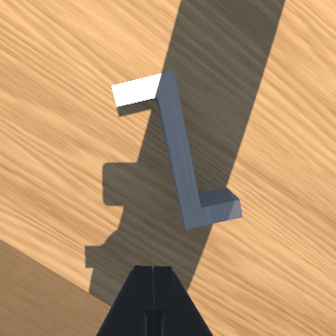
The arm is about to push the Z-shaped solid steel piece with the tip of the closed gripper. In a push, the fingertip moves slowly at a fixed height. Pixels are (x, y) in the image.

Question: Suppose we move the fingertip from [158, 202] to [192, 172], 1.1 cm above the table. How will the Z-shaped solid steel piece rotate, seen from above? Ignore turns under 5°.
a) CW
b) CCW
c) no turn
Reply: b
